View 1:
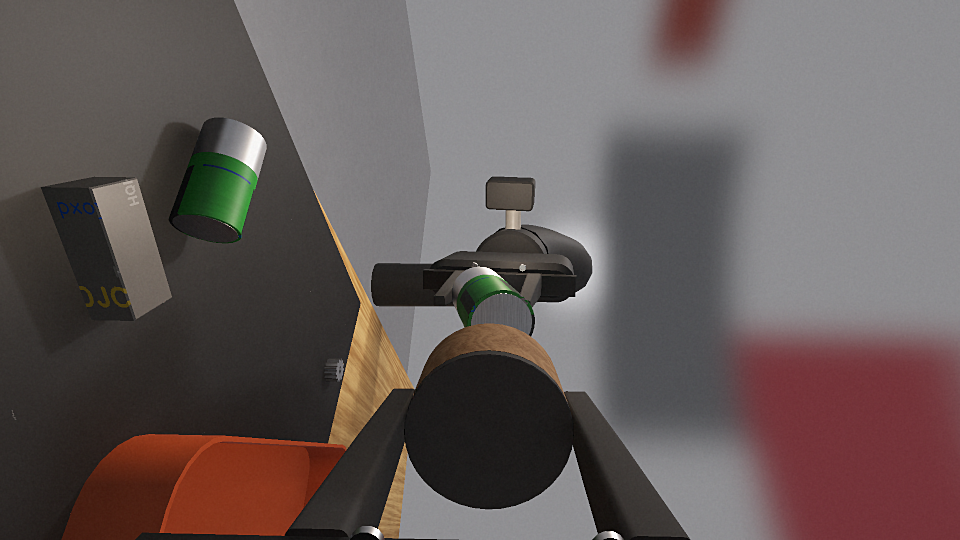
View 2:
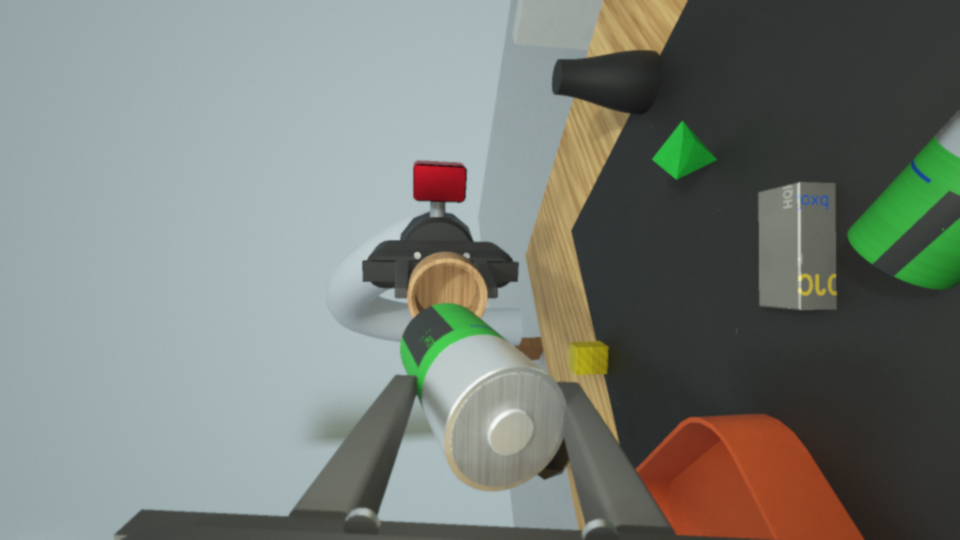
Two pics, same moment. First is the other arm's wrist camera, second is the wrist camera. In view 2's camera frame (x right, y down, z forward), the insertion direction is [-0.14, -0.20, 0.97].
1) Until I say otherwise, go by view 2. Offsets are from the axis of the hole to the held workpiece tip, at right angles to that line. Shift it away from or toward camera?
Away
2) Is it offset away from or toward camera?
Toward
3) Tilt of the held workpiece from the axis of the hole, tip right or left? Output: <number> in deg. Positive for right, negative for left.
-12.3
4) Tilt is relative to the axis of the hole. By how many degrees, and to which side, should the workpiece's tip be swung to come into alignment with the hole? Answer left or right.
12.3 degrees, right
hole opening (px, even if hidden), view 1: x=489, y=389
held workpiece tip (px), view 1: x=501, y=324
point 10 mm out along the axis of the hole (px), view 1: x=489, y=375
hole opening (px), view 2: x=448, y=298
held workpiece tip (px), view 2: x=443, y=345
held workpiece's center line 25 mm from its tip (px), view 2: x=464, y=371
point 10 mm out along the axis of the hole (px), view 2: x=449, y=303
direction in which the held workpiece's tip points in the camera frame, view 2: [-0.35, -0.18, 0.92]
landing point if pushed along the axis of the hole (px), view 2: x=437, y=298
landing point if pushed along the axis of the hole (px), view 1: x=506, y=389
